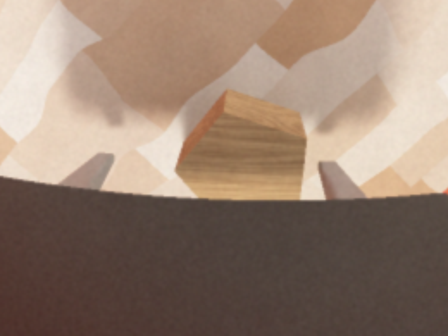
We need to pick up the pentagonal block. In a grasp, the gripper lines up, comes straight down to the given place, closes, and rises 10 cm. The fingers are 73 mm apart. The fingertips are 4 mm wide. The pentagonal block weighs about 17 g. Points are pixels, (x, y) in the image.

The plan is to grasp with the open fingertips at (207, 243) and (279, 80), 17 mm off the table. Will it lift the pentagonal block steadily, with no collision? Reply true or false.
true
